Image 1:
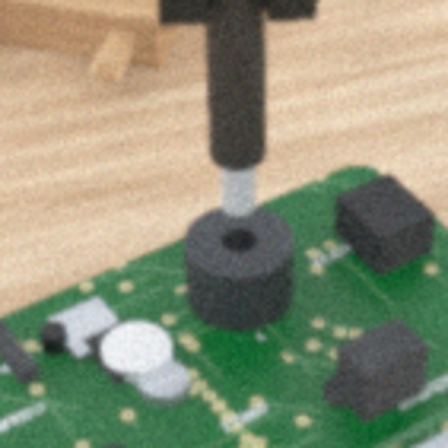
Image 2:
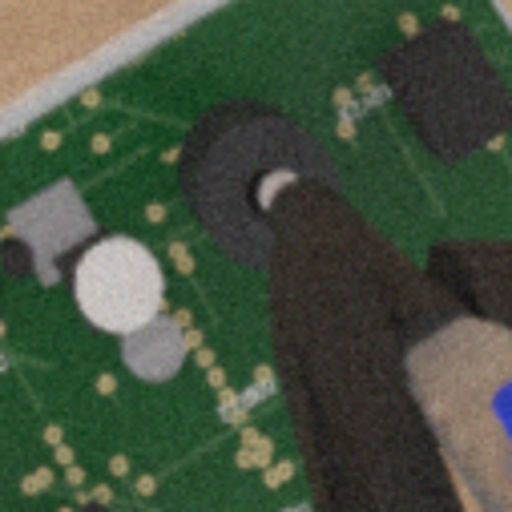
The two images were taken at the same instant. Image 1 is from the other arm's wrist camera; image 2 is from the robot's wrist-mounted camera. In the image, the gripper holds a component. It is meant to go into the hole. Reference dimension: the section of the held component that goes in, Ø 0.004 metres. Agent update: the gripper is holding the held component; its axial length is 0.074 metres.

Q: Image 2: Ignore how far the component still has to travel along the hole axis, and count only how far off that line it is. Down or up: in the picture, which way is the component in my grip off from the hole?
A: up

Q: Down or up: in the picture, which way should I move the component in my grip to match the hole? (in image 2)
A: down
